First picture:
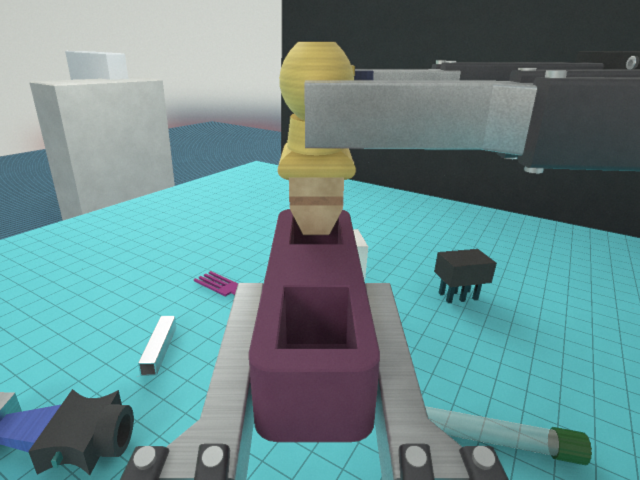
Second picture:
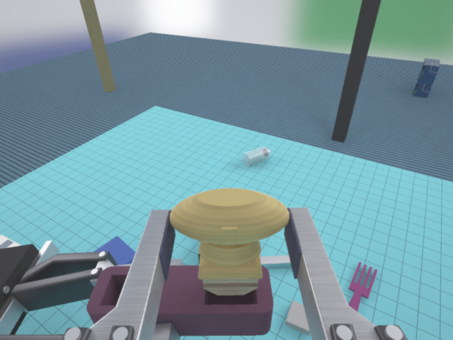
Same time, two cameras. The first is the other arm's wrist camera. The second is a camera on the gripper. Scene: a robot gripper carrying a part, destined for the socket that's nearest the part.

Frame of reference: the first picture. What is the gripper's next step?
It's lined up and straight, so push it straight in.
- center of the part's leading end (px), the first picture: [316, 227]
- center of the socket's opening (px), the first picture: [316, 228]
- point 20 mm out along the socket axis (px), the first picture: [316, 182]
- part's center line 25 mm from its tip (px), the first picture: [316, 167]
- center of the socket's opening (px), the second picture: [230, 288]
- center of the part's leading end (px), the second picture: [230, 287]
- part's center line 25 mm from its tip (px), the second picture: [230, 259]
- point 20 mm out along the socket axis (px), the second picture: [230, 266]
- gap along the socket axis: 0.8 mm
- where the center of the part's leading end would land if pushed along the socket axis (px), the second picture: [230, 288]
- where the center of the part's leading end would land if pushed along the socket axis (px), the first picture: [316, 228]
